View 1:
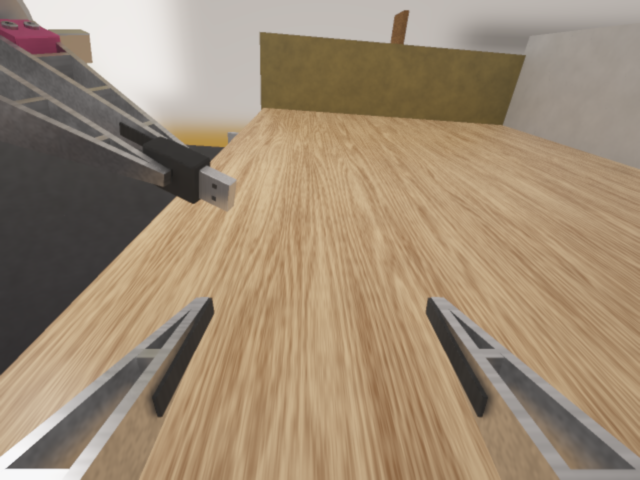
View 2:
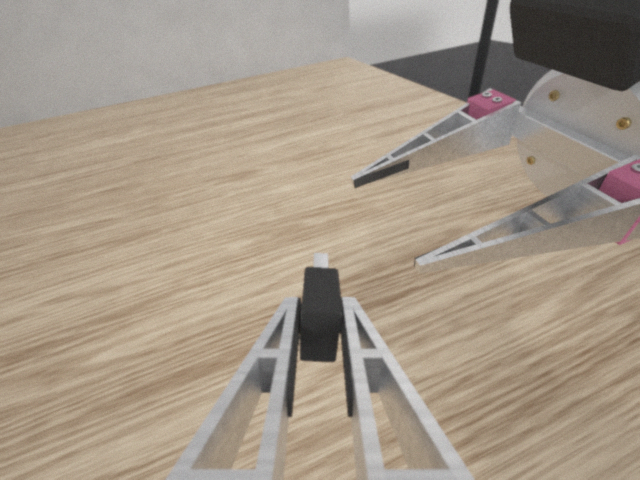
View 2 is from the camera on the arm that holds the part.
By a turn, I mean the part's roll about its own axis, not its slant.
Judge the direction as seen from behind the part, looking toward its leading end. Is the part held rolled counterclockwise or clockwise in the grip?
clockwise
